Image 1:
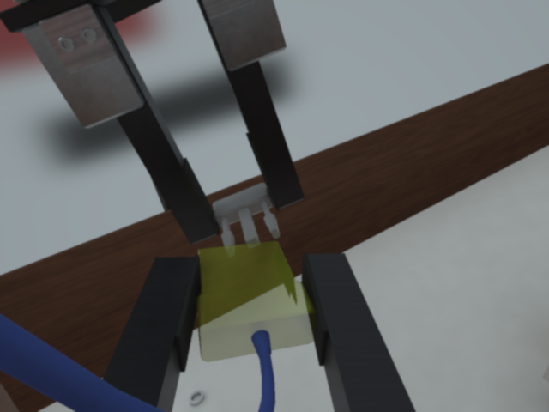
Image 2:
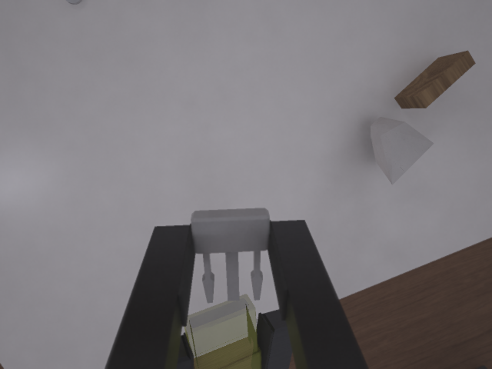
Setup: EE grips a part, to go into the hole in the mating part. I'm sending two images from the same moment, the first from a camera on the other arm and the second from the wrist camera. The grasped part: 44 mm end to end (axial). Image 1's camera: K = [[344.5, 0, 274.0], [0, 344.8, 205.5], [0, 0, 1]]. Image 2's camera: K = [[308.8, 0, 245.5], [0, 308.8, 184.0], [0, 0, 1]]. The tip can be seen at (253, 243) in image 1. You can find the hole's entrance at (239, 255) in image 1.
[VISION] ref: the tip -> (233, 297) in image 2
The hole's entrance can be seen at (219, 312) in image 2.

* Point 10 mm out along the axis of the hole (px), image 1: (235, 242)
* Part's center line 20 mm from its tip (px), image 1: (246, 219)
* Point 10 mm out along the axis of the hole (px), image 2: (217, 295)
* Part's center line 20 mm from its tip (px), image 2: (232, 262)
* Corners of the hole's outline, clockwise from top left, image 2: (188, 318), (244, 297), (249, 306), (191, 329)
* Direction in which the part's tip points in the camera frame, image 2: [0.01, 0.90, 0.45]
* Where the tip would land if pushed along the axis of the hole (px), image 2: (234, 308)
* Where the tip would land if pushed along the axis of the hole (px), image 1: (255, 251)
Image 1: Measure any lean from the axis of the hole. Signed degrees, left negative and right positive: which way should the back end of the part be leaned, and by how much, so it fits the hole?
-2°
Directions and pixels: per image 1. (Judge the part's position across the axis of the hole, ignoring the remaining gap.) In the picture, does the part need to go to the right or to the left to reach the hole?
It needs to go to the left.
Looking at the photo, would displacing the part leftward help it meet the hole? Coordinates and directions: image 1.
Yes
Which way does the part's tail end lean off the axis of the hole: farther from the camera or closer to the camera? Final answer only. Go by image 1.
Closer
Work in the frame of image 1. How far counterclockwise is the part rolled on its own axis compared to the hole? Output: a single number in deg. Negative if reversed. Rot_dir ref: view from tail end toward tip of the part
-21
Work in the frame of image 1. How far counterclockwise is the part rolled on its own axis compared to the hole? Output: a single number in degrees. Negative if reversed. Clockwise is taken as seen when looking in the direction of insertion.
-21
